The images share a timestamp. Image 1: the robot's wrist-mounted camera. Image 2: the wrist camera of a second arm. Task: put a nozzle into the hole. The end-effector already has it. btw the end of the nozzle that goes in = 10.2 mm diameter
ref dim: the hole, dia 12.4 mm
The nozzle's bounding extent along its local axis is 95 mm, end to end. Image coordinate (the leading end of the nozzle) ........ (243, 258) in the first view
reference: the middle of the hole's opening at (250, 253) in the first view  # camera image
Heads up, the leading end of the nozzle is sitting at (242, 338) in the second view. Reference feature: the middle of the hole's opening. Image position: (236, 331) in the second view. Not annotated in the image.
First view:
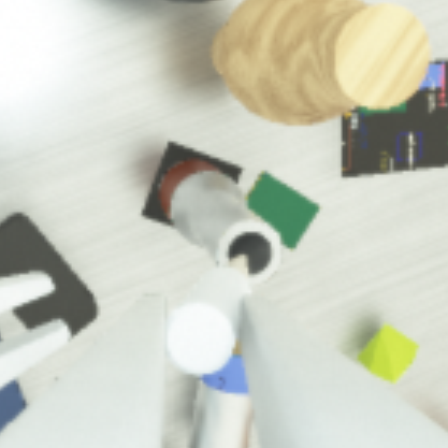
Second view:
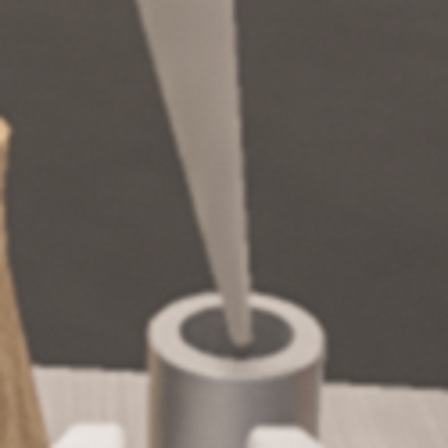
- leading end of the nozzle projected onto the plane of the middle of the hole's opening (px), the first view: (242, 257)

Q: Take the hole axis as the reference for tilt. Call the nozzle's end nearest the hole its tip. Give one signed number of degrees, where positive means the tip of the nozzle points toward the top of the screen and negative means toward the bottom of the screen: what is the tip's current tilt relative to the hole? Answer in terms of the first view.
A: -5
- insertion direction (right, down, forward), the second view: [0.00, 0.91, 0.42]
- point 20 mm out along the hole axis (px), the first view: (267, 271)
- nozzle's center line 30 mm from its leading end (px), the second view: (203, 105)
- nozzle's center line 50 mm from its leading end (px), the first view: (225, 290)
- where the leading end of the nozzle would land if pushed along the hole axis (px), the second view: (241, 342)

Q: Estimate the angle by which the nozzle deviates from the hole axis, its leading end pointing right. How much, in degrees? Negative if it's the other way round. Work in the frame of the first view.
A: +16

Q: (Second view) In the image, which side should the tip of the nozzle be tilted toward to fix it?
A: Left

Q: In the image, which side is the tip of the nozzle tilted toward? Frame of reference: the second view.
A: Right

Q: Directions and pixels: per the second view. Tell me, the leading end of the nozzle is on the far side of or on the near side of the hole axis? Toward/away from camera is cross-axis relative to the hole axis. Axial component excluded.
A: near side

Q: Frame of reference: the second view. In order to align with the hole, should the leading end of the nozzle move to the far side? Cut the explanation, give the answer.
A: yes
